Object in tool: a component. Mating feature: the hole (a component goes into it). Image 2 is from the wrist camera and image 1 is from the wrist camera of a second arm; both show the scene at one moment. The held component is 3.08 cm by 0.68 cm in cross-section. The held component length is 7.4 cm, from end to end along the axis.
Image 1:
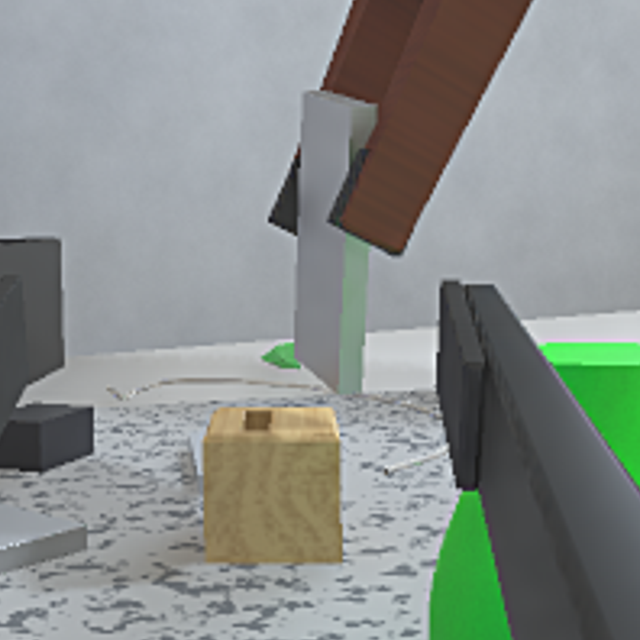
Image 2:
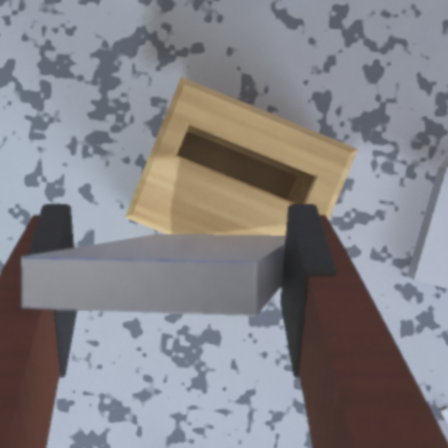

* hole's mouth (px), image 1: (256, 420)
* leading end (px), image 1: (326, 374)
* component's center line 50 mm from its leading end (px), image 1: (334, 193)
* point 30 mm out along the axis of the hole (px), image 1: (254, 310)
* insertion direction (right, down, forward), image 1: [0.02, 1.00, 0.08]
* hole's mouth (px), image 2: (246, 165)
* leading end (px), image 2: (226, 250)
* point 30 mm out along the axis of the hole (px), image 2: (258, 163)
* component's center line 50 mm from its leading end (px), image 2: (176, 269)
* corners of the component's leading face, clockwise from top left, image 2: (157, 233), (297, 235), (297, 267), (157, 264)
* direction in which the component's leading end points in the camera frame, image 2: [0.21, -0.05, 0.98]
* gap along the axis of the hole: 11.9 mm
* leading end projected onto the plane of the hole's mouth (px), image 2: (223, 245)
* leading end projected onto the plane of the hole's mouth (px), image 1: (327, 418)
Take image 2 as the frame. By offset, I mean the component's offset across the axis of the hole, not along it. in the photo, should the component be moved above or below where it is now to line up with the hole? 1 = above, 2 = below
1
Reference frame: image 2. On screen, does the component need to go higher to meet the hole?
Yes
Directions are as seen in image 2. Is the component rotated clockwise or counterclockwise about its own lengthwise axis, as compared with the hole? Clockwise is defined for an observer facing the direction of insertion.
counterclockwise
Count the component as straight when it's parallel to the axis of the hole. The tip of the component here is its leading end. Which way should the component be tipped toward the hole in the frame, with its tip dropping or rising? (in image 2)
rising
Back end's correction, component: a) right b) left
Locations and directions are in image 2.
a
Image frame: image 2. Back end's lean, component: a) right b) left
b
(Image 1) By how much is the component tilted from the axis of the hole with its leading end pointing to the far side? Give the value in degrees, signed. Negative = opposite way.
12.0
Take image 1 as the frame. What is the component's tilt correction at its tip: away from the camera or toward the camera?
The tip needs 12.0° toward the camera.
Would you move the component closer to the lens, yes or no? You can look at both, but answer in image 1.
Yes
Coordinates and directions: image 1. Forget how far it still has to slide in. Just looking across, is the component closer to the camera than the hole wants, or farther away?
farther away
